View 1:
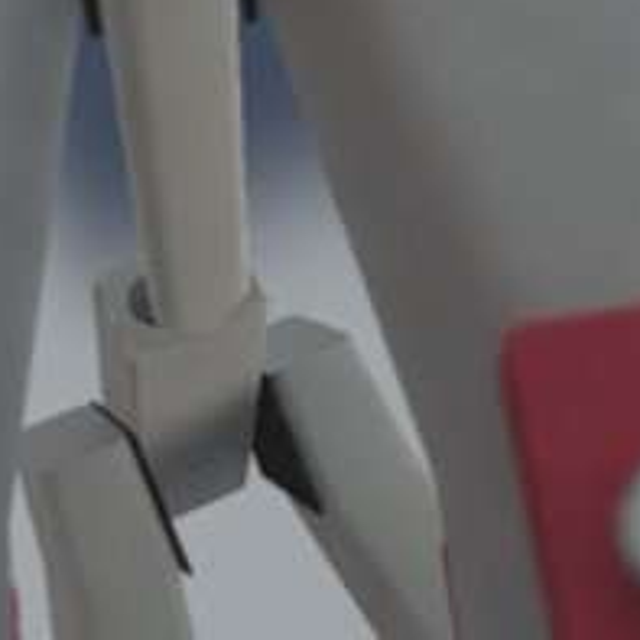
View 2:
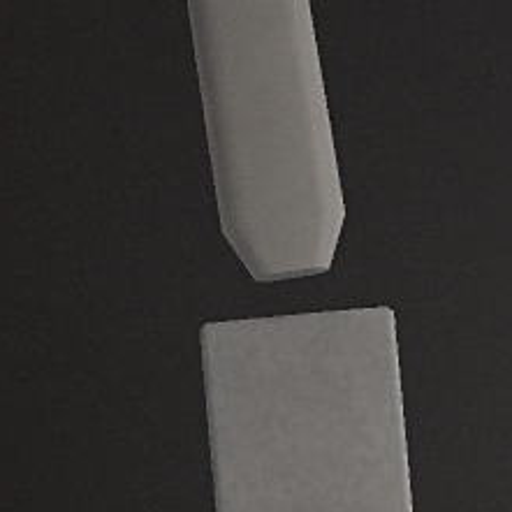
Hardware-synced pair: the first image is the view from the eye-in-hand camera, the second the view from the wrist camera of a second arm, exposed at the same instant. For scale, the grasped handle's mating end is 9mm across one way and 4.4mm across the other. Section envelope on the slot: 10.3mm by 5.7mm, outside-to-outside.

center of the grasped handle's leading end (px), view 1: (201, 314)
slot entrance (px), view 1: (180, 289)
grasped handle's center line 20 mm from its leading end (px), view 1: (191, 212)
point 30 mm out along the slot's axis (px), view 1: (182, 117)
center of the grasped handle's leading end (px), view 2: (291, 274)
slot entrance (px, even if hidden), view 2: (297, 323)
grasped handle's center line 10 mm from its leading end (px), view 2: (271, 146)
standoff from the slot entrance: 3.0 mm
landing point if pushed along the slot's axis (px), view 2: (295, 314)
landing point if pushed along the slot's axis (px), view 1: (201, 328)

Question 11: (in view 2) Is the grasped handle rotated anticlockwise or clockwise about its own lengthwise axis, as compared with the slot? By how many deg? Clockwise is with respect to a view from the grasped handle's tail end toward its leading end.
2.5° anticlockwise

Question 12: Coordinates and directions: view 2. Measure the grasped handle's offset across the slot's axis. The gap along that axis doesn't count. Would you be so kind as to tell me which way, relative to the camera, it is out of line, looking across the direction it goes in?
Toward the camera

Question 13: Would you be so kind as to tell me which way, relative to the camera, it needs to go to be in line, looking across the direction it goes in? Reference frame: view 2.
Away from the camera

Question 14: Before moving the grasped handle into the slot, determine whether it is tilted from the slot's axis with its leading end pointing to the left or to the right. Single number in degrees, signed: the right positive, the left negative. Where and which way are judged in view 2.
3.7

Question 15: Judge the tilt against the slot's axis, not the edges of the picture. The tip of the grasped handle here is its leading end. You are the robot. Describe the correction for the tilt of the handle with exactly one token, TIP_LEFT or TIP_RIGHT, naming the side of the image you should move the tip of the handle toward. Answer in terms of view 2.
TIP_LEFT
